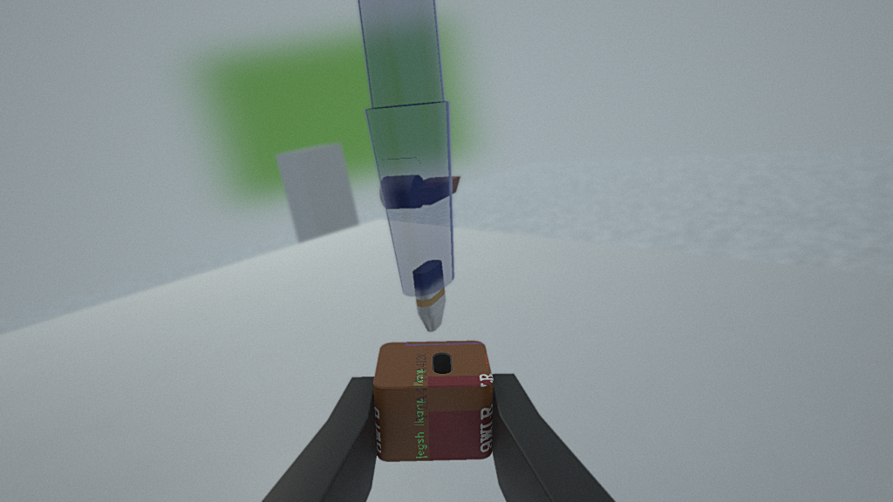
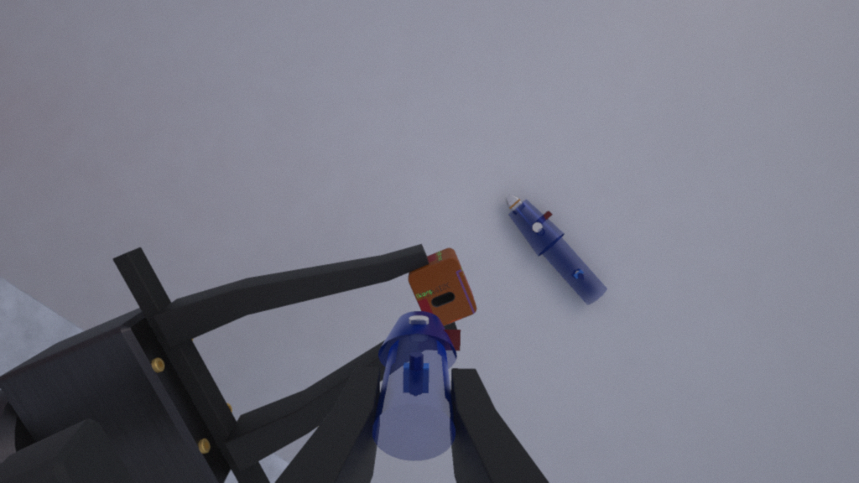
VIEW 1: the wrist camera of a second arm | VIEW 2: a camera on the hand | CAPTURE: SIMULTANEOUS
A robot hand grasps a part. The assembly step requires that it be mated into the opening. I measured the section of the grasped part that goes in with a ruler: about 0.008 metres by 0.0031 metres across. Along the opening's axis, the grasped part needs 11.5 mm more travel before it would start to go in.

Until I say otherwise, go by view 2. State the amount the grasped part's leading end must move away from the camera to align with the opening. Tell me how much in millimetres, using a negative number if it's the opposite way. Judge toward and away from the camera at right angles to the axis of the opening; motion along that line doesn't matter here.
-1.4
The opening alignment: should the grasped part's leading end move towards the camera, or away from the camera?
Towards
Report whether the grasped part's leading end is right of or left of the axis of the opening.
Left
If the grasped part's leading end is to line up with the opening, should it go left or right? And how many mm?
8.4 mm right
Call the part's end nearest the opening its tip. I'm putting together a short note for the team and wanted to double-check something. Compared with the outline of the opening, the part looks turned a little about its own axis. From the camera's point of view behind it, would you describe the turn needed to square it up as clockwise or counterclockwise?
Counterclockwise
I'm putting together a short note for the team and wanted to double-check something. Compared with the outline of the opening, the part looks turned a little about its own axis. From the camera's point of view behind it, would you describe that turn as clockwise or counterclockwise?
Clockwise
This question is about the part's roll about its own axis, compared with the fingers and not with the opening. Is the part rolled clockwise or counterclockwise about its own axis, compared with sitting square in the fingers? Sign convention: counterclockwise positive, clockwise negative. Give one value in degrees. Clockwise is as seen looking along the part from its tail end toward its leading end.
0
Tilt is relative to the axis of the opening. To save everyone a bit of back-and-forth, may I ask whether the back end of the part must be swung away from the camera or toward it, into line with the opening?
Away
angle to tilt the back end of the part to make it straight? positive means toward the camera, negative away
-5°
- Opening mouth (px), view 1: (442, 362)
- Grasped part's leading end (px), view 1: (434, 327)
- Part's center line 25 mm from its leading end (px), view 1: (418, 187)
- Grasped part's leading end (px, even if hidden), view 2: (419, 316)
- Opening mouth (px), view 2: (443, 299)
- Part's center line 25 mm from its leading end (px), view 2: (418, 339)
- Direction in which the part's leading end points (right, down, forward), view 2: [0.00, -0.12, 0.99]
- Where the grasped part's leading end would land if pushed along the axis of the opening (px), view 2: (419, 304)
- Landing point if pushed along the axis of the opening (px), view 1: (435, 385)
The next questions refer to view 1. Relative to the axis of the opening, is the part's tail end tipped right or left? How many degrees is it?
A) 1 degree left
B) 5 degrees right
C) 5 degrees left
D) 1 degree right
C
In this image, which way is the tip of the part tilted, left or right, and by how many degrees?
Right, 5 degrees
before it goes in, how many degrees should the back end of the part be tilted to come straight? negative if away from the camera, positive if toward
+2°
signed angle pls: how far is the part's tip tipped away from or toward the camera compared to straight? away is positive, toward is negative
-2°
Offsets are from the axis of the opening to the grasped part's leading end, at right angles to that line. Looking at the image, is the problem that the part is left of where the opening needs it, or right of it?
It's left of it.
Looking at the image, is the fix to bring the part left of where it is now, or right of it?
The fix is to bring it right.
